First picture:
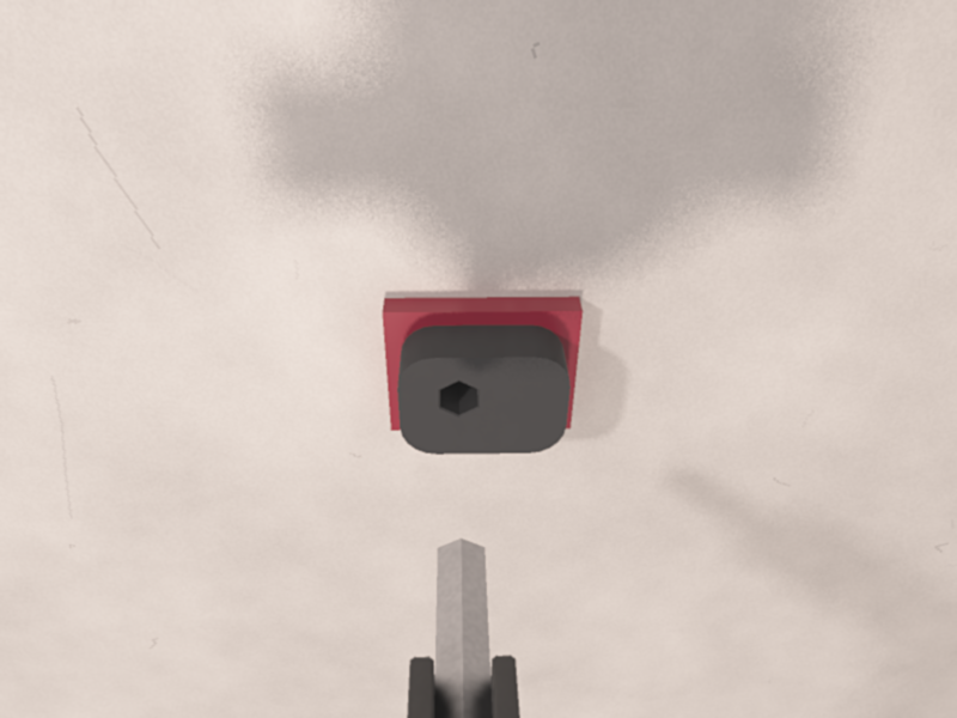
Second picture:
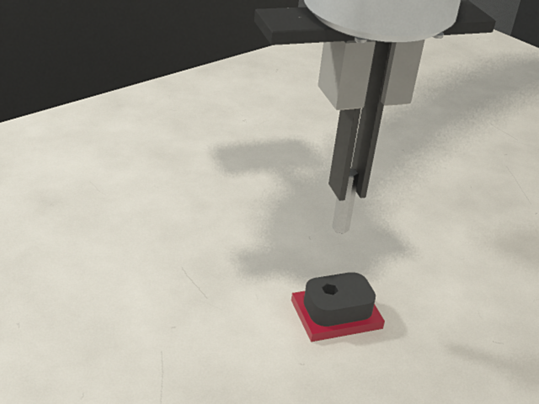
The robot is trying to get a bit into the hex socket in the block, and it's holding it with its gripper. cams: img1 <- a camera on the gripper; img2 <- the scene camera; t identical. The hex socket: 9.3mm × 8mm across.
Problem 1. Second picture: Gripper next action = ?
It's lined up and straight, so guide it straight in.
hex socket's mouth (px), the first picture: (459, 399)
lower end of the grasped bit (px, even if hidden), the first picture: (461, 554)
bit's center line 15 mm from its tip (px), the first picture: (462, 631)
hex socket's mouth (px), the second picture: (330, 288)
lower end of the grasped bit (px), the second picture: (340, 229)
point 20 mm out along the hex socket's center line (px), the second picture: (335, 261)
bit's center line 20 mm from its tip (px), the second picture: (345, 197)
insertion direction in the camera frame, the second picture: [-0.08, 0.81, 0.58]
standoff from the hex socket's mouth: 0.0416 m
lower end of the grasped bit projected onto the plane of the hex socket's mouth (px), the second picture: (330, 289)
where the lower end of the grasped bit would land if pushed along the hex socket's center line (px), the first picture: (459, 399)
